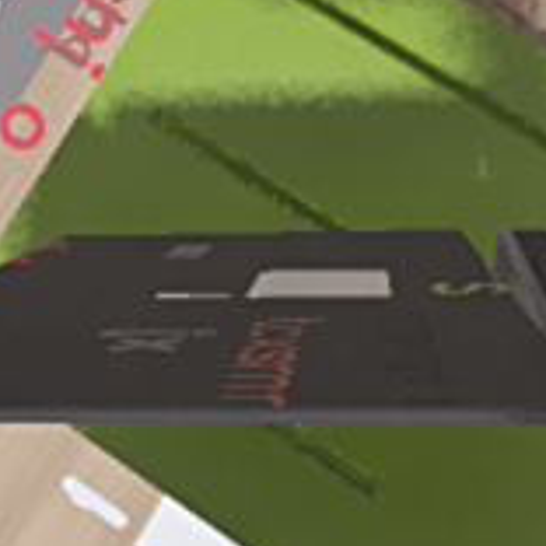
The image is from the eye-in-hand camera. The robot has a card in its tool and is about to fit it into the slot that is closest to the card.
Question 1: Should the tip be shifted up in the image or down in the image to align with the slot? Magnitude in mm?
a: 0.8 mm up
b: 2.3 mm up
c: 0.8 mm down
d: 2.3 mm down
b
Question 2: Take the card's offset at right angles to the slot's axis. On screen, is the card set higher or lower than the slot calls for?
lower
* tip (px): (259, 235)
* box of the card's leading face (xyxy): [75, 228, 449, 241]
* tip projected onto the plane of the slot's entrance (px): (265, 231)
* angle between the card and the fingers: 26°
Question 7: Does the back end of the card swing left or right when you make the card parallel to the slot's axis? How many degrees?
right, 1°
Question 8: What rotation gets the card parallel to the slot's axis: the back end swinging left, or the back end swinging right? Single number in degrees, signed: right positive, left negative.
1
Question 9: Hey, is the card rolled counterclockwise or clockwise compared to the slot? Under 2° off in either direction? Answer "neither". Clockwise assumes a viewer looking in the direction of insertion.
counterclockwise
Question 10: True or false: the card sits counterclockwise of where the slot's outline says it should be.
True.
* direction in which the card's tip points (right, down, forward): [0.10, 0.10, 0.99]
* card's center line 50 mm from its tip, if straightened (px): (212, 266)
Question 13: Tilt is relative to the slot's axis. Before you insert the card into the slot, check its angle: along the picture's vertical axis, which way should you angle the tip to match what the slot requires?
Down
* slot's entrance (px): (310, 215)
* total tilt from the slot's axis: 4°
